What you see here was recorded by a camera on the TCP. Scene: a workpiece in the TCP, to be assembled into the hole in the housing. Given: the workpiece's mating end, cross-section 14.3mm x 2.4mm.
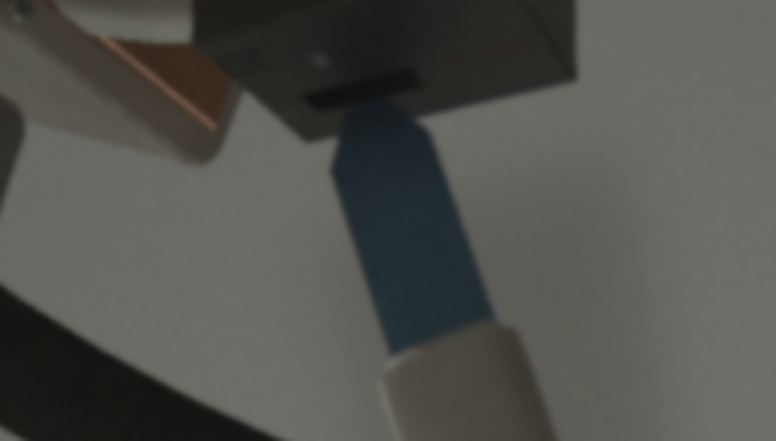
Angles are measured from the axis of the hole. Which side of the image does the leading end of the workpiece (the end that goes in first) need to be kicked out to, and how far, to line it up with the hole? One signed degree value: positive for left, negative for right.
-16°
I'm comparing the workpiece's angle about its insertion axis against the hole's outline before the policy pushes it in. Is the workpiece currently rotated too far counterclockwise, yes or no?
No.
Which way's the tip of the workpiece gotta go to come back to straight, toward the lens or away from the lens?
Toward
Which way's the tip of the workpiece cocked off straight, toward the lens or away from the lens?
Away
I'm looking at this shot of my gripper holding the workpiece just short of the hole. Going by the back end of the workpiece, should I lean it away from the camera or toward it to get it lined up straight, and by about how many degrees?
Away from the camera, 8°
